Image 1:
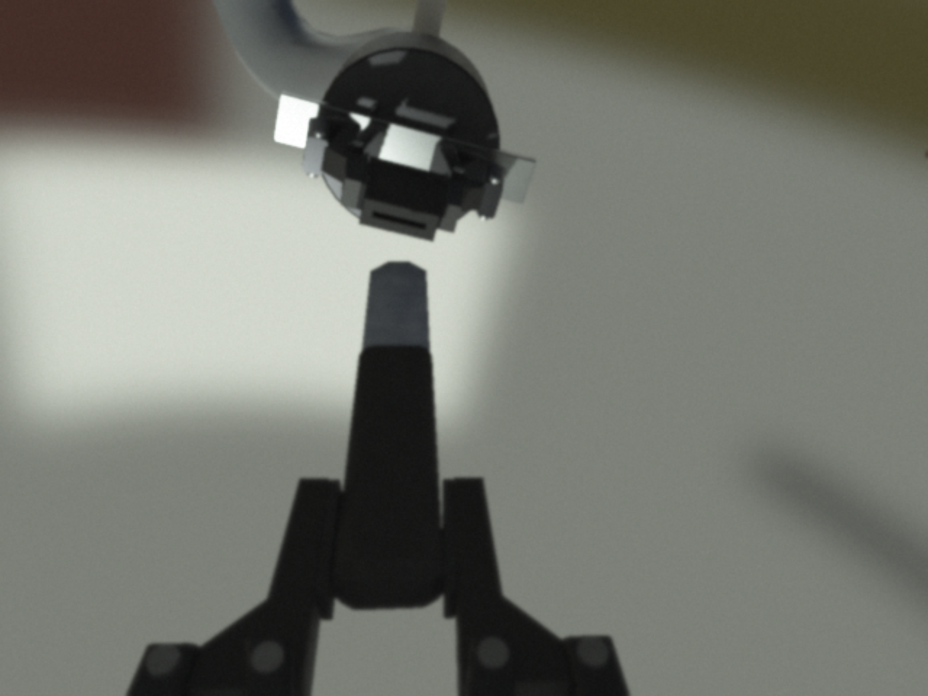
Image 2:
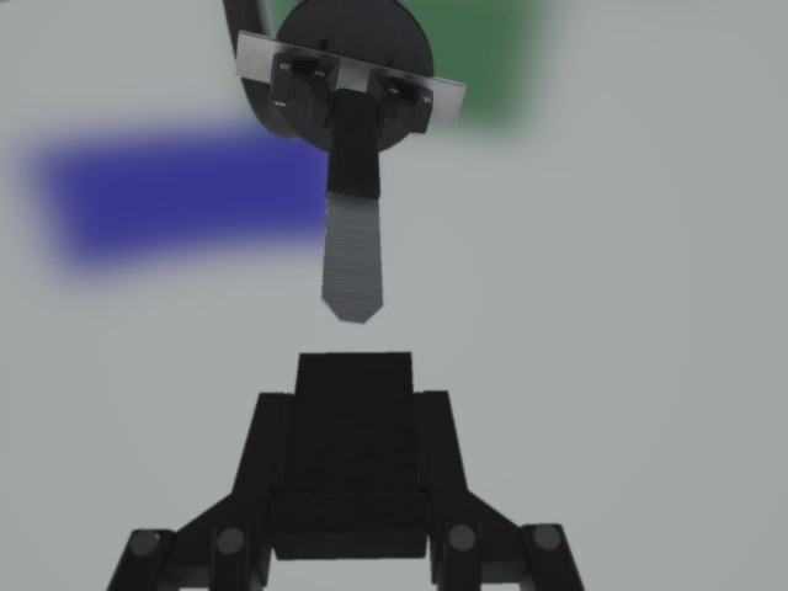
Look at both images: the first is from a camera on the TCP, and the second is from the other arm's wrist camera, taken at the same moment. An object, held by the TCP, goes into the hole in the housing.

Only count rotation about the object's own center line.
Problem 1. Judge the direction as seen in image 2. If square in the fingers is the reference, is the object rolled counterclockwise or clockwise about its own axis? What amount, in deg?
0 deg
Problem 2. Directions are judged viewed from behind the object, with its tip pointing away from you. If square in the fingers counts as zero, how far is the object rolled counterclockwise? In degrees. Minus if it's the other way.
0
